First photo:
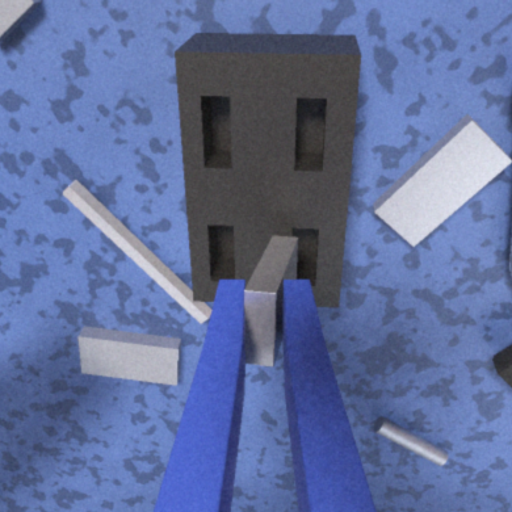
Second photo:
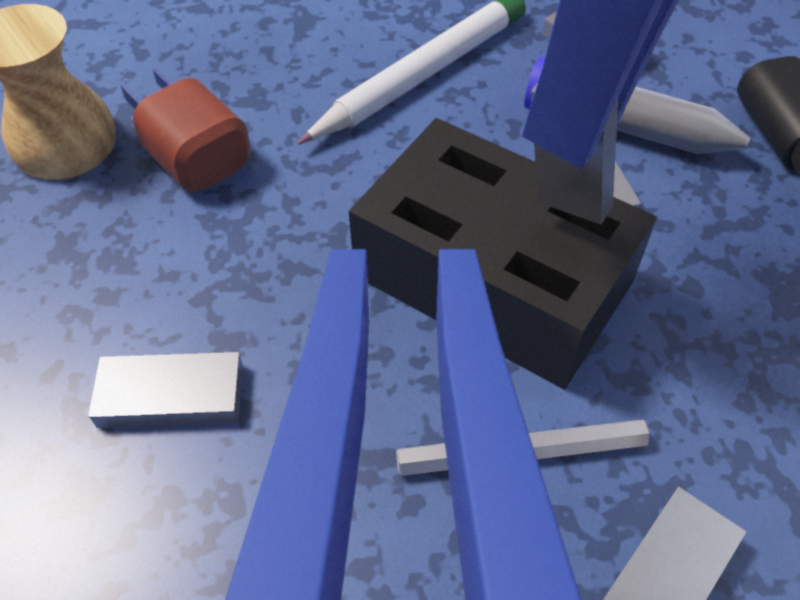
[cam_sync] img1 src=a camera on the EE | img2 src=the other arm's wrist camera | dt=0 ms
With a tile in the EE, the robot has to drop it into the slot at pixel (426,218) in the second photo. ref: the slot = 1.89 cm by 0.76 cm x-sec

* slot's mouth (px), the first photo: [216, 133]
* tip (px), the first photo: [284, 267]
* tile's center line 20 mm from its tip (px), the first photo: [272, 296]
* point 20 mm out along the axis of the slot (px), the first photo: [204, 158]
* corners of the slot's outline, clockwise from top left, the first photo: [200, 95], [230, 96], [232, 168], [204, 168]
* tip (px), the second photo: [574, 204]
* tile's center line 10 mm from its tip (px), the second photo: [574, 178]
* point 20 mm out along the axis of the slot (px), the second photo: [428, 167]
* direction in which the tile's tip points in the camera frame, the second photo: [0.17, 0.57, 0.80]
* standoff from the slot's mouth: 9.1 mm
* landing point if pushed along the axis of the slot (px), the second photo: [569, 226]
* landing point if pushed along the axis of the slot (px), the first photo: [286, 252]
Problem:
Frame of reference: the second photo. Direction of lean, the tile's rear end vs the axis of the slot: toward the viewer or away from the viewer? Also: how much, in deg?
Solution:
2 degrees toward
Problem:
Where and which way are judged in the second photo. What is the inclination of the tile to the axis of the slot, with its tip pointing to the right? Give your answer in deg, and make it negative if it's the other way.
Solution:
9
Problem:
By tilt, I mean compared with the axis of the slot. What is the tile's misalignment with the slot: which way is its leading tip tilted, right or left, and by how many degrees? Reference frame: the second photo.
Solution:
Right, 9 degrees
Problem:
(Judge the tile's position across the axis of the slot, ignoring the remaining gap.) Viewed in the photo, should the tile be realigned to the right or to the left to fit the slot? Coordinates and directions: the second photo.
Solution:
Left
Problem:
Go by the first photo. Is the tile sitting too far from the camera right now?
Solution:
Yes
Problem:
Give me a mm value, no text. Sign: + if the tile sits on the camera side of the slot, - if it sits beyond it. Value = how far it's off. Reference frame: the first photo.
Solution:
-28.8
